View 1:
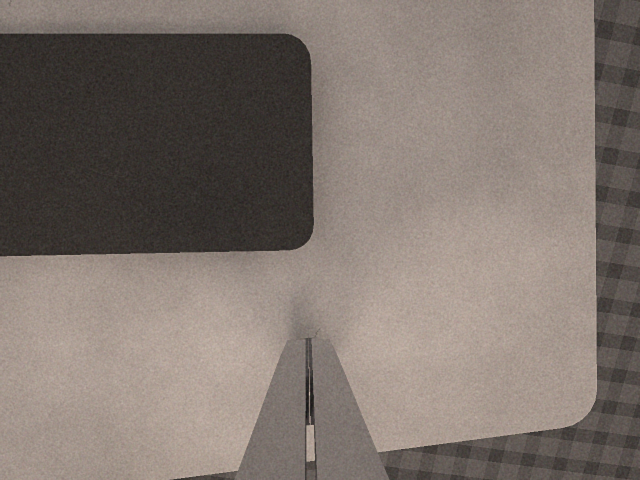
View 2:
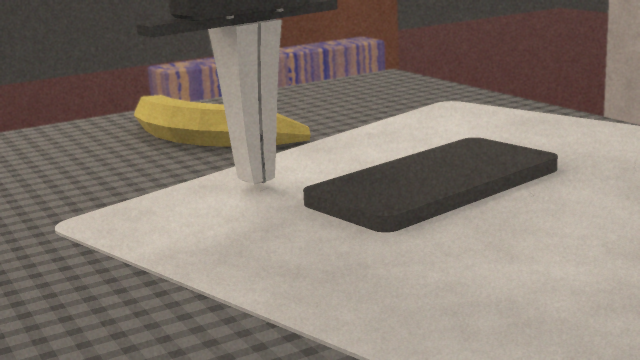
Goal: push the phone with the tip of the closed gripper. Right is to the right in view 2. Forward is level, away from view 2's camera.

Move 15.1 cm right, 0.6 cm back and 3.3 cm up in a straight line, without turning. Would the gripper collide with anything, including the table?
No
